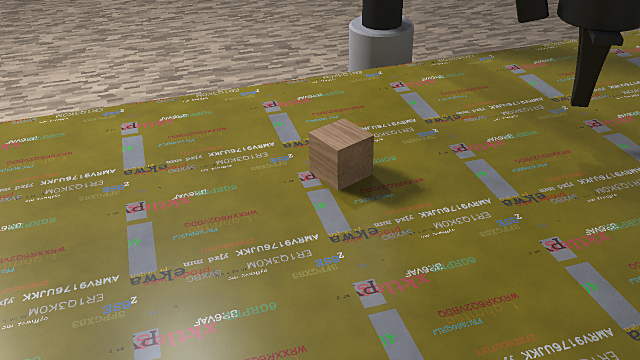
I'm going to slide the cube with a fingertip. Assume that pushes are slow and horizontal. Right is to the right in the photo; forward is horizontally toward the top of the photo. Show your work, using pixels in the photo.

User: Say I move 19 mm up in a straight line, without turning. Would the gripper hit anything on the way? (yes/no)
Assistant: Path of the gripper's tip: (578, 105) to (583, 87)
Height above the table: 40 mm to 59 mm
Nothing is in the way.
Answer: no
